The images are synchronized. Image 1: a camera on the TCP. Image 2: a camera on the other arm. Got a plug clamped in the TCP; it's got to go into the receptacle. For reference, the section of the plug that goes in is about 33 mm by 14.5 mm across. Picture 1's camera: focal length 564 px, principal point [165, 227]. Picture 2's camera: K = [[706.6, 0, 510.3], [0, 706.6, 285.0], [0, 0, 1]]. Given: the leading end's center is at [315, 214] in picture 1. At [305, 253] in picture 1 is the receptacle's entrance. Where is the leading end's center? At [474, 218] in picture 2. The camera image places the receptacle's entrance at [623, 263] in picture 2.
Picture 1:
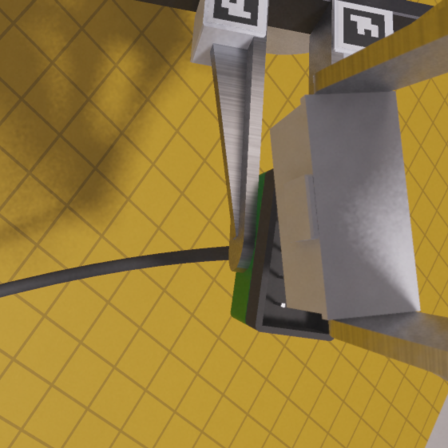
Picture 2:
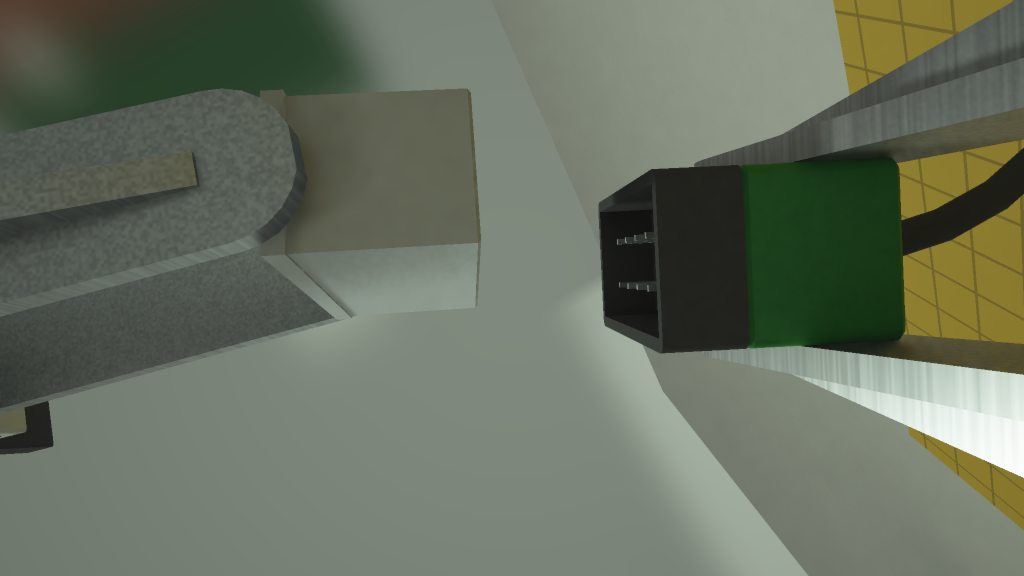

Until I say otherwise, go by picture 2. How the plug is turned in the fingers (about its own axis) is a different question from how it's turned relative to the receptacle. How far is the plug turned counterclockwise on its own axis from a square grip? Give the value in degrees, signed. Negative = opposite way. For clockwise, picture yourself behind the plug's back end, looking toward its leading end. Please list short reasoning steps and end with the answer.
Across its leading end, its midline runs from [470, 157] to [479, 281]
Square in the fingers, that would run from [470, 157] to [479, 281]
So it's rolled about 0°
Answer: 0
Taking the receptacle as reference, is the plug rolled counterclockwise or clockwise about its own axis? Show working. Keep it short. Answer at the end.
Across its leading end, its midline runs from [470, 157] to [479, 281]
Matched to the receptacle, that would run from [470, 153] to [478, 283]
So it's rolled about 13° counterclockwise
Answer: counterclockwise
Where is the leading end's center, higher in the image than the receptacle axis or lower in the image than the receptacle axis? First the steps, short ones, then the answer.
Leading end at [474, 218], receptacle at [623, 263]
Gap along the axis ≈ 17.6 mm
Pushed straight in, it lands at [632, 210]
Its miss has a component of 52.2 px toward the top of the picture
Scale that way ≈ 8.58 px/mm
Offset = 52.2 / 8.58 = 6.1 mm
Answer: higher
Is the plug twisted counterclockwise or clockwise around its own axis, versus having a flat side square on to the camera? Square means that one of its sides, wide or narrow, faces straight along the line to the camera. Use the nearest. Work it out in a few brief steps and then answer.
Across its leading end, its midline runs from [470, 157] to [479, 281]
Square to the camera, that would run from [470, 152] to [478, 283]
So it's rolled about 17° counterclockwise
Answer: counterclockwise
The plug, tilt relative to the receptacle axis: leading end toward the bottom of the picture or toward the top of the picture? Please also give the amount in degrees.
0°
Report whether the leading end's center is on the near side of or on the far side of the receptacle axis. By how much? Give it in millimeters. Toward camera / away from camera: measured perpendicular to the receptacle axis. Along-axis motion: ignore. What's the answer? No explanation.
near side, 6.4 mm
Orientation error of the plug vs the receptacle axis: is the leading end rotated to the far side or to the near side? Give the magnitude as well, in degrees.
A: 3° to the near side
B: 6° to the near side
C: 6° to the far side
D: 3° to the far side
D
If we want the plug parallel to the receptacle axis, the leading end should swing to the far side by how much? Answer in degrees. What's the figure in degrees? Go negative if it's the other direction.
-3
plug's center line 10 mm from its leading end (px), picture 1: [338, 208]
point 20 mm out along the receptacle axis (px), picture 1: [345, 254]
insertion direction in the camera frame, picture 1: [-0.12, 0.03, 0.99]
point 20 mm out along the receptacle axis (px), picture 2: [459, 271]
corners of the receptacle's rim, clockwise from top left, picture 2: [599, 212], [651, 184], [659, 338], [605, 316]
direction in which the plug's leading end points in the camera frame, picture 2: [1.00, -0.06, 0.07]
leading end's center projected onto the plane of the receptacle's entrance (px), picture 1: [284, 219]
